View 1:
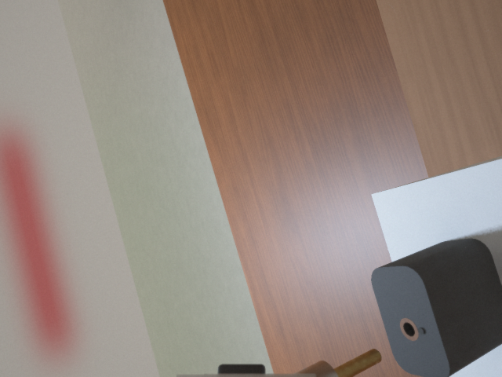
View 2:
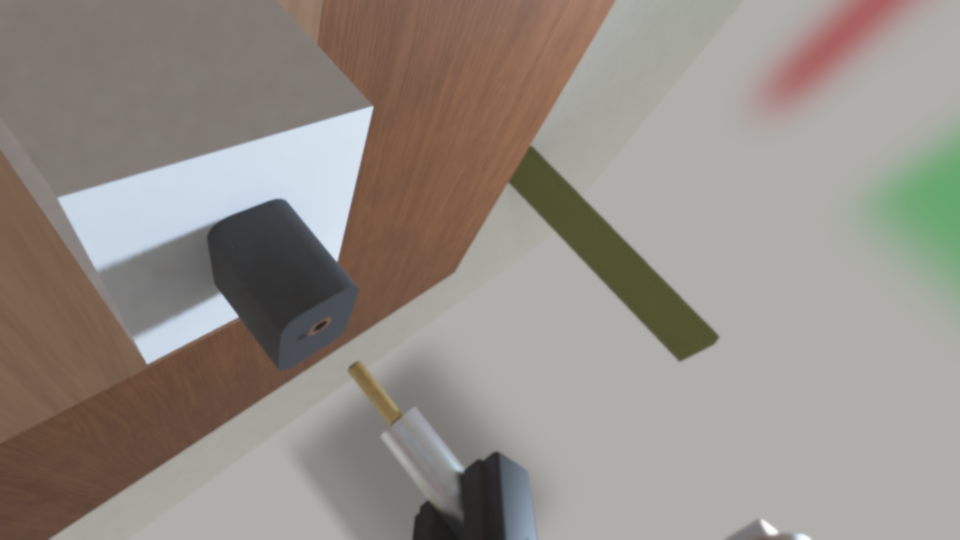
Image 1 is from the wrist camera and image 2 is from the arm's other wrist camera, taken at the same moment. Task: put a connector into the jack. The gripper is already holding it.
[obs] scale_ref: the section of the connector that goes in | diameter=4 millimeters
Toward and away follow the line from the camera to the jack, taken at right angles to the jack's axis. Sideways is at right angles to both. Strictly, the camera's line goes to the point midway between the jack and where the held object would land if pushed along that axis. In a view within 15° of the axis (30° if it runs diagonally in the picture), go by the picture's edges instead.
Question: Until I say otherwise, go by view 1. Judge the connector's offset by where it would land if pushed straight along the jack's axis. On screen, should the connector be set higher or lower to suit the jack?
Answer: higher

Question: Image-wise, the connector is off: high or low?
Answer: Low

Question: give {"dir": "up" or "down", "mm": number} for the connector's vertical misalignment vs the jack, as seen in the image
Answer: {"dir": "down", "mm": 2}
